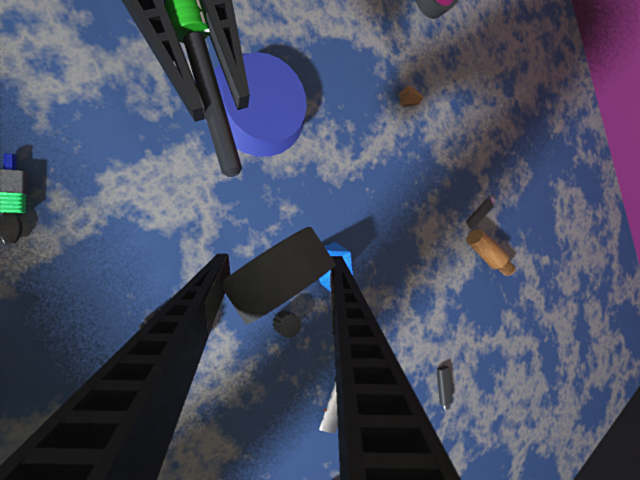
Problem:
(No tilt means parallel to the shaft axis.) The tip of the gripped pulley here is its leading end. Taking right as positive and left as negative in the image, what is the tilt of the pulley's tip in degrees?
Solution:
-17°
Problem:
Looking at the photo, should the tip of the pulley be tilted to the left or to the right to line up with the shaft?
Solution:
To the right.
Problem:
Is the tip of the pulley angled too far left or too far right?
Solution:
Too far left
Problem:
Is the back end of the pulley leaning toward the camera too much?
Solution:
Yes
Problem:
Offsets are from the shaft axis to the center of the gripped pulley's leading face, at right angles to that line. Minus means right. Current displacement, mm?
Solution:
-3.6 mm
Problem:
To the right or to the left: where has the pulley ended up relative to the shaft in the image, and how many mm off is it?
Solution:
To the right, 3.6 mm
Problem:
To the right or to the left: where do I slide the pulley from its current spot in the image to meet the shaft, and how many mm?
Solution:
To the left, 3.6 mm
